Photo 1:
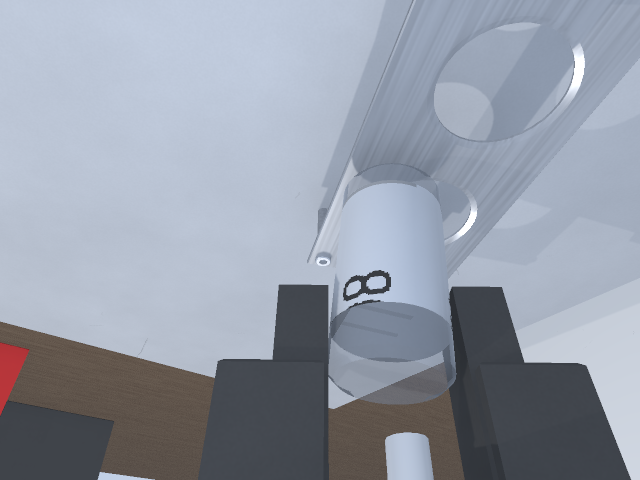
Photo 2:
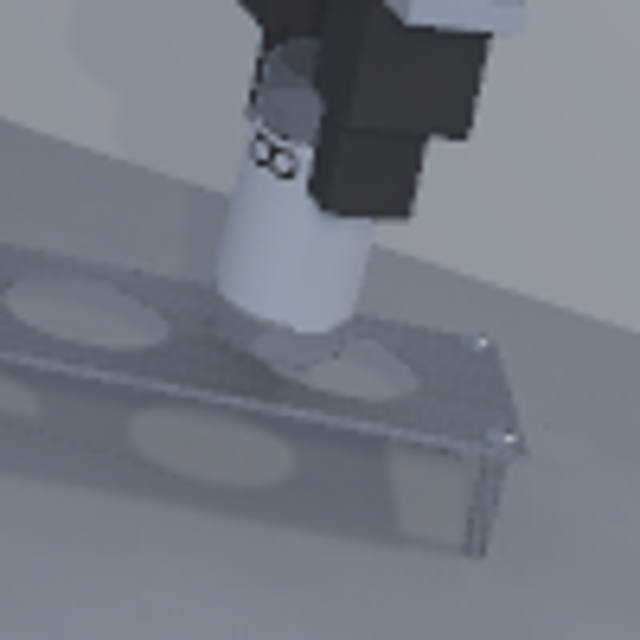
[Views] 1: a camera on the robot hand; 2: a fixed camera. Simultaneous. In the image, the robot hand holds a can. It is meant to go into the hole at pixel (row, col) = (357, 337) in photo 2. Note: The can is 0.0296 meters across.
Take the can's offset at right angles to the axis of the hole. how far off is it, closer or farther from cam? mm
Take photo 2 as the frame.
closer, 21 mm
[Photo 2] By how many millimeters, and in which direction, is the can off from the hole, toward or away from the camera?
21 mm toward the camera
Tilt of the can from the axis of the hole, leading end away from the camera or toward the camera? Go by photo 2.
Away
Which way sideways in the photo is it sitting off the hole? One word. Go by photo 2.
left
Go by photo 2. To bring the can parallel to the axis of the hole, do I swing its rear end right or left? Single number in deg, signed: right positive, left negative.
-0.8
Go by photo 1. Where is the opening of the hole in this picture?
(419, 218)
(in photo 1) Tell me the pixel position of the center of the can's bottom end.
(390, 195)
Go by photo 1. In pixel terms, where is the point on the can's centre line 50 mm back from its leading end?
(389, 338)
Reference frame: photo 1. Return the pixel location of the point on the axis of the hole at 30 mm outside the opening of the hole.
(431, 288)
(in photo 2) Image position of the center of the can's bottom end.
(273, 335)
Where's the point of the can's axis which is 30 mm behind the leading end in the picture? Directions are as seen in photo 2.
(305, 205)
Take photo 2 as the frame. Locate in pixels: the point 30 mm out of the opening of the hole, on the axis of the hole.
(368, 226)
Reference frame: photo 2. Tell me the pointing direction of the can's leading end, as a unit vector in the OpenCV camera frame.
[-0.21, 0.94, 0.28]
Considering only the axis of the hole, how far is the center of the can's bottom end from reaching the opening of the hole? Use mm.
9 mm
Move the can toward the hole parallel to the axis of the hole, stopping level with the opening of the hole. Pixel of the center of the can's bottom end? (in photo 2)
(263, 376)
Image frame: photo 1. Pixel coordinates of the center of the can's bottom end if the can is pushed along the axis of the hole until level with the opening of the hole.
(388, 175)
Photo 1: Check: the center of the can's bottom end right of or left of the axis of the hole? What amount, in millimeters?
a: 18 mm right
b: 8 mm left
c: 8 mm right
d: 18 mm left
b
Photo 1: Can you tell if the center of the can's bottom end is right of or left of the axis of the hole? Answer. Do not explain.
Left
